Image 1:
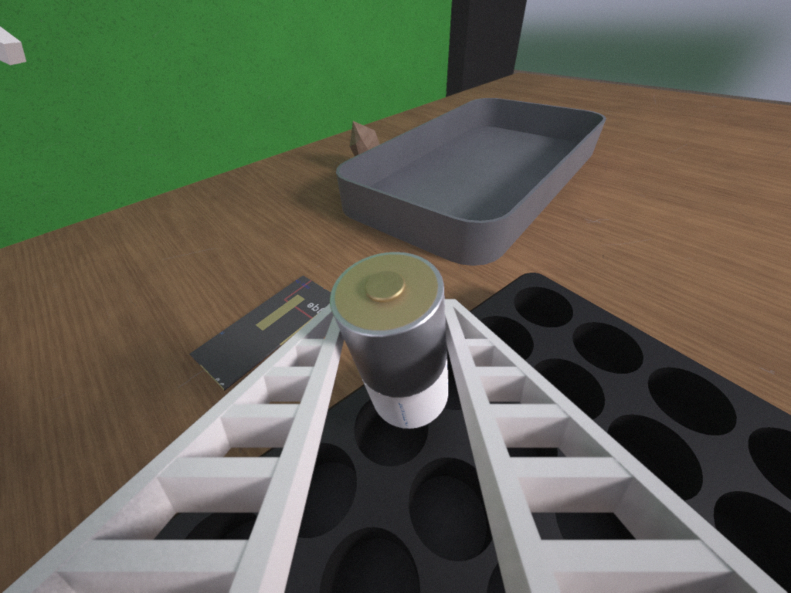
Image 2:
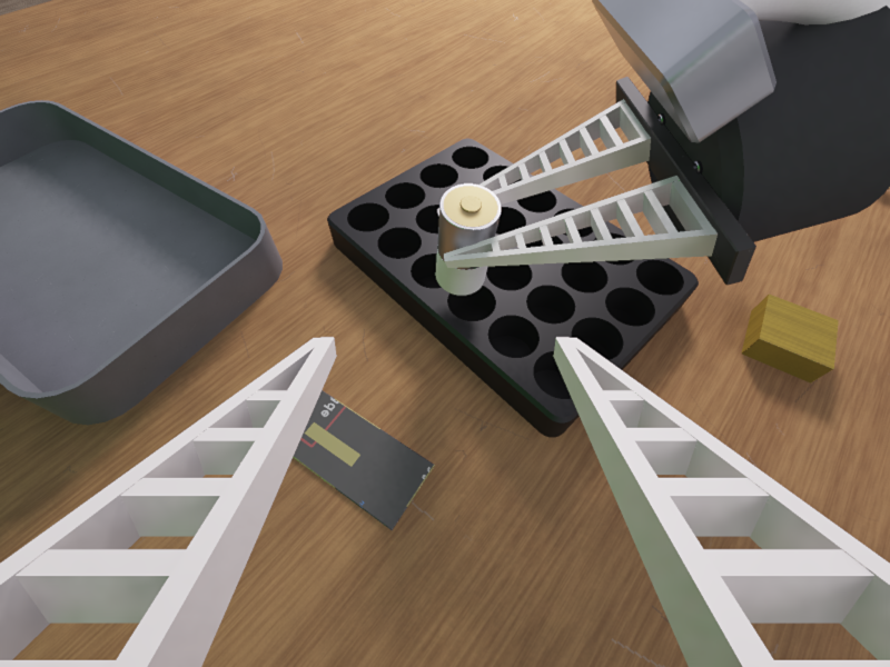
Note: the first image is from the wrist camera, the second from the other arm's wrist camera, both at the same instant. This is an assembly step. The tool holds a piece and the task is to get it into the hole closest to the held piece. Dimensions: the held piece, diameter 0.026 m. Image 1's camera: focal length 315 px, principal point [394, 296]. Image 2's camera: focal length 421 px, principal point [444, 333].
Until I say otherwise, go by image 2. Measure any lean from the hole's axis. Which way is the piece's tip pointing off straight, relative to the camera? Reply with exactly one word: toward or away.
away

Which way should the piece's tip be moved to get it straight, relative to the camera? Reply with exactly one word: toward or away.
toward

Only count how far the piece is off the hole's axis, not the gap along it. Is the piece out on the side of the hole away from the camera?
Yes

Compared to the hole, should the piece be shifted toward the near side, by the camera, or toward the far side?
Toward the near side, 5.7 mm.

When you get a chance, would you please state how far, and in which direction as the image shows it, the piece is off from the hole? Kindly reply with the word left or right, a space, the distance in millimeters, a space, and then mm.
left 7.3 mm

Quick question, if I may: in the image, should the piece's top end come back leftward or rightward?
It should come back 3° leftward.

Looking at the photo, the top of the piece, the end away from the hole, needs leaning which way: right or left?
left

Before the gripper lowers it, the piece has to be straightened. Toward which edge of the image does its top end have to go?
Left
